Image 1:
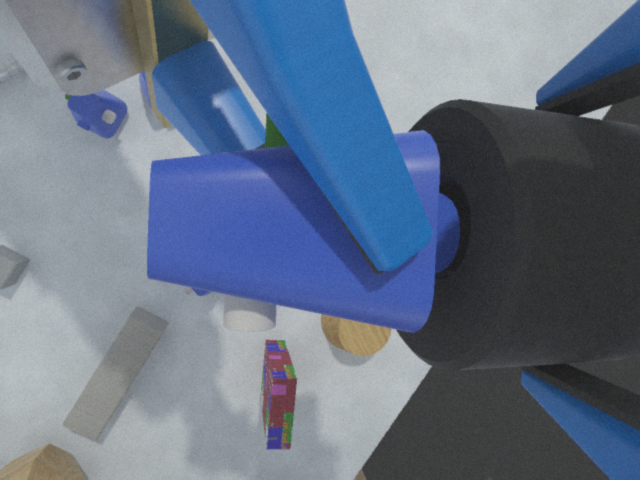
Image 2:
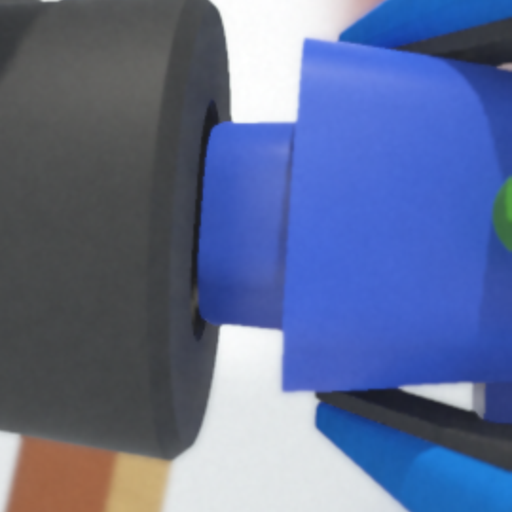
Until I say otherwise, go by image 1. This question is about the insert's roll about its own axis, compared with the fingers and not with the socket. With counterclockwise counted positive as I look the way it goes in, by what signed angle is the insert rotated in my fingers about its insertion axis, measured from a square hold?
-7.8°
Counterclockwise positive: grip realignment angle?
+7.8°
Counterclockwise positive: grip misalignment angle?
-7.8°
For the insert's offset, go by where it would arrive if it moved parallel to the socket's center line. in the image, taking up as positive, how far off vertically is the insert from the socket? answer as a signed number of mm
-1.0 mm
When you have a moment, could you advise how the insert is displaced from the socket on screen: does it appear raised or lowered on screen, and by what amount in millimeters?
Lowered, 1.0 mm
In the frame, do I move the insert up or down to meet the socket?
up
